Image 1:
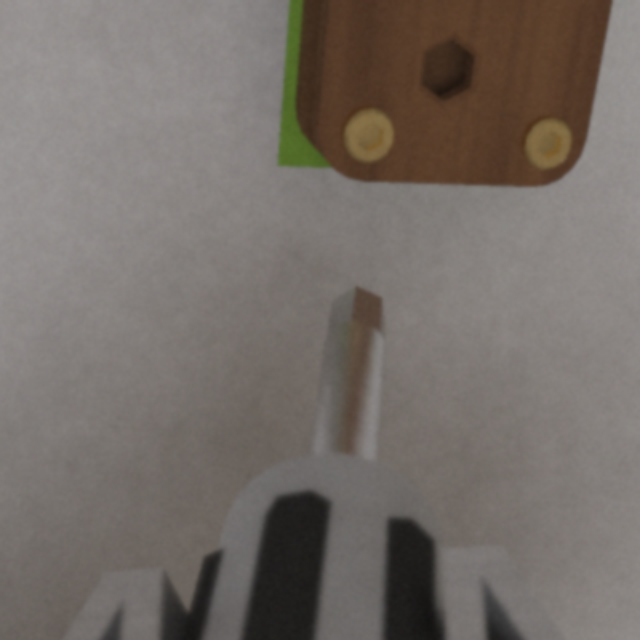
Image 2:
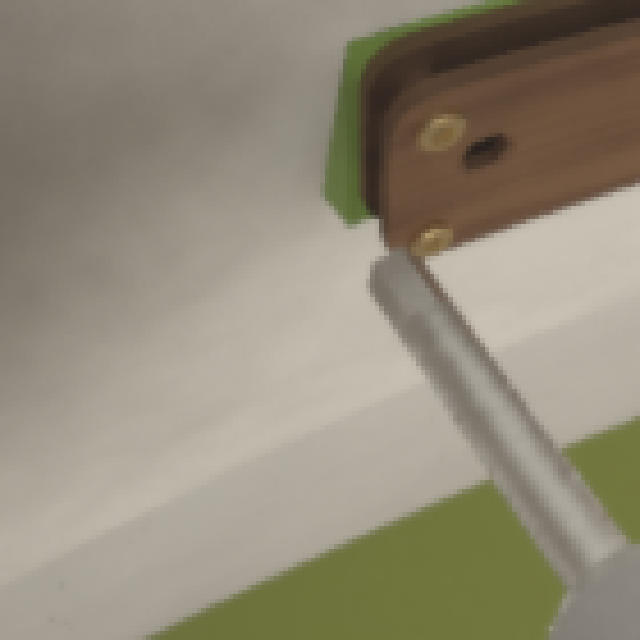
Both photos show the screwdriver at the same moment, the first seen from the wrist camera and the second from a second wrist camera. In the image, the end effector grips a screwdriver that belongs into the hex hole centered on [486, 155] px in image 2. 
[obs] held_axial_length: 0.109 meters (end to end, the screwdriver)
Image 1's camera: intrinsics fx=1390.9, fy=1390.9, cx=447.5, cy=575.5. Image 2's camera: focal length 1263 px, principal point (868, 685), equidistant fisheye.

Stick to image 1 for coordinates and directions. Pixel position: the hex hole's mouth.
(450, 72)
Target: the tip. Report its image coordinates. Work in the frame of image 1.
(358, 312)
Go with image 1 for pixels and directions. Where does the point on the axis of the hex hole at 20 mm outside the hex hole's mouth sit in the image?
(520, 123)
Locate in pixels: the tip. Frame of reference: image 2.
(392, 270)
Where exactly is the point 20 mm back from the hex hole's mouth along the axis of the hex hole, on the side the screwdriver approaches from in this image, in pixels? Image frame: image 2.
(559, 284)
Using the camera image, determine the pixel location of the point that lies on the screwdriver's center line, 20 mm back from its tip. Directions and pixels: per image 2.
(476, 393)
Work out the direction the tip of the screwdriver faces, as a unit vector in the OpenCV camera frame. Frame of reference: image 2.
[-0.59, -0.73, 0.35]
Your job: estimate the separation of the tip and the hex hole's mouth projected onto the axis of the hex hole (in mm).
19.2
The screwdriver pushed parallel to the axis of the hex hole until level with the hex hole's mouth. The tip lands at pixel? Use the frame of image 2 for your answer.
(324, 132)
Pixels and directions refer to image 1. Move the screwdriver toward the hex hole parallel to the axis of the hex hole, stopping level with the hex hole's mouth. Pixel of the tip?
(309, 246)
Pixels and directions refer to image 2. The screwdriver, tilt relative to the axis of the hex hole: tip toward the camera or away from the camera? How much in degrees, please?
19 degrees away
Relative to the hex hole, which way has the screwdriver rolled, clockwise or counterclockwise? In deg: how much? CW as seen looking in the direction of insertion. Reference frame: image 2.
12 degrees counterclockwise
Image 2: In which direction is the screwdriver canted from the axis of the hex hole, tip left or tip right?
Left
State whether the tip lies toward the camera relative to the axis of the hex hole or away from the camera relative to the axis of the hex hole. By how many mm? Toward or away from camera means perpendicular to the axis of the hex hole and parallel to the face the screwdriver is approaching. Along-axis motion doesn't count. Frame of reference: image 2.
19.9 mm toward
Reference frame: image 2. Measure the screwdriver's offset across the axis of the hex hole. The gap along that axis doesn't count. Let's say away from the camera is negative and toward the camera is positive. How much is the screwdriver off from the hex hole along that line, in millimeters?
+19.9 mm
